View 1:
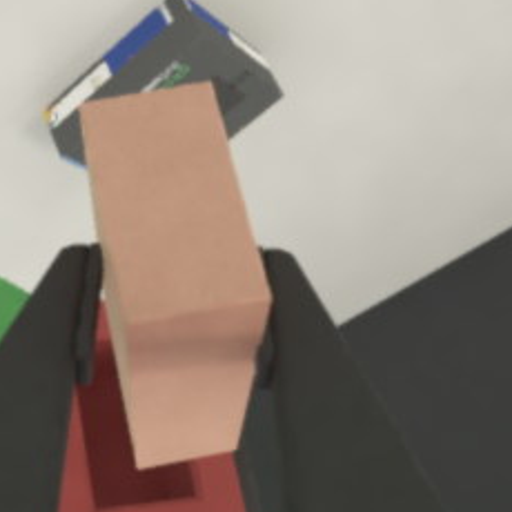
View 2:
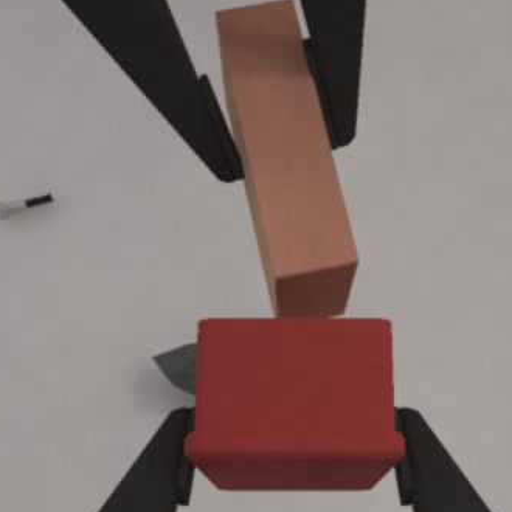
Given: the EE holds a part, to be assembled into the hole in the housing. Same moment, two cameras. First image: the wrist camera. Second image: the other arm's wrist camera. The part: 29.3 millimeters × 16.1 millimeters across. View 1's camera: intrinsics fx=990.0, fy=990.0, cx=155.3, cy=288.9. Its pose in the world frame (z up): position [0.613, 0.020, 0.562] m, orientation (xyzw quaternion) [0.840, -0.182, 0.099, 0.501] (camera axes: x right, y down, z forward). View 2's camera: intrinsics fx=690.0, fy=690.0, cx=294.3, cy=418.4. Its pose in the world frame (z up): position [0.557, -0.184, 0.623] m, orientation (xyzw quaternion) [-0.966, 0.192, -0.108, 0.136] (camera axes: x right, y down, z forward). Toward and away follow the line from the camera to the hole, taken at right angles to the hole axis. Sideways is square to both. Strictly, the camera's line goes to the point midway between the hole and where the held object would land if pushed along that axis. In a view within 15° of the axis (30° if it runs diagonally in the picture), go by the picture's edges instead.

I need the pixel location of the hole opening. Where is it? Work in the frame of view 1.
(131, 415)

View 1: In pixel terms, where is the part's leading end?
(168, 375)

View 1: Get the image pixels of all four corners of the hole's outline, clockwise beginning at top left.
(69, 339), (164, 332), (197, 494), (95, 507)

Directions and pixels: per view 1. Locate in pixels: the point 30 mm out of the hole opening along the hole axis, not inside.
(167, 343)

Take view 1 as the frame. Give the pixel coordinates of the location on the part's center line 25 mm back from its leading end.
(169, 315)

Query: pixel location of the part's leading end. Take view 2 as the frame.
(314, 298)

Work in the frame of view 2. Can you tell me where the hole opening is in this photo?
(294, 359)

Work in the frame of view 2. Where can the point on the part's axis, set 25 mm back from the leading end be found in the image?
(288, 190)

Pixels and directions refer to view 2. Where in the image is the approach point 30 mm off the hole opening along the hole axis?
(294, 222)

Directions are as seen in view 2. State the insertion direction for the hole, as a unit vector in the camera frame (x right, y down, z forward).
[0.00, 0.98, -0.21]

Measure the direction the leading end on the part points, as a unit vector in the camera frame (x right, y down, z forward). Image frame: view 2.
[0.22, 0.96, -0.18]

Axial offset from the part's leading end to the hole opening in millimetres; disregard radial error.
13.5 mm

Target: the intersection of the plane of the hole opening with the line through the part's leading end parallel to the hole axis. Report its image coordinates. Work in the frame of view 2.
(314, 361)

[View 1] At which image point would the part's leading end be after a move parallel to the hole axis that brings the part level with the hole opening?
(152, 405)

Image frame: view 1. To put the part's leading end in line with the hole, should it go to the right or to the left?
Left

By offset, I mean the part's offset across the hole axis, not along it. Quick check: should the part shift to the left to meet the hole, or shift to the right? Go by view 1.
It should shift to the left.

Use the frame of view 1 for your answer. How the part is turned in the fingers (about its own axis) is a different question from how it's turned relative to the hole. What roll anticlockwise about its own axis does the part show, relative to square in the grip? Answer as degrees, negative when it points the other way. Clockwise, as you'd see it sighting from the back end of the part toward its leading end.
13.2

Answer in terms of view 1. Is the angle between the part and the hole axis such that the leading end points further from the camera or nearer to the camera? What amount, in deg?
8.4° further

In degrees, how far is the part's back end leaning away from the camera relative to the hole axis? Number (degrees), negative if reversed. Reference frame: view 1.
-8.4

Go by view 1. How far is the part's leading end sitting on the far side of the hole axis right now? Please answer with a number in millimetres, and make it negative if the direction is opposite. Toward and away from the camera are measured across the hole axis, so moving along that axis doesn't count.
3.4

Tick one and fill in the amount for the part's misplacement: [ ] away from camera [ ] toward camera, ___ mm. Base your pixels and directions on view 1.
Away from camera, 3.4 mm

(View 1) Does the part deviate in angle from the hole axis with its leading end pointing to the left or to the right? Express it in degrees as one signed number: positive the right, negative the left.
9.3

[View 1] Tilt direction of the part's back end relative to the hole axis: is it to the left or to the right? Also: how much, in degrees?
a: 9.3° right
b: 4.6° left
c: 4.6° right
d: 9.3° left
d

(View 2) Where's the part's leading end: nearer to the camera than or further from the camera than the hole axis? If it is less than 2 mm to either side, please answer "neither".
neither

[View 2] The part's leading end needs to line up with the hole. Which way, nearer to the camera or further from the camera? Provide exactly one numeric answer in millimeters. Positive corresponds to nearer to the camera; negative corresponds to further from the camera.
1.4
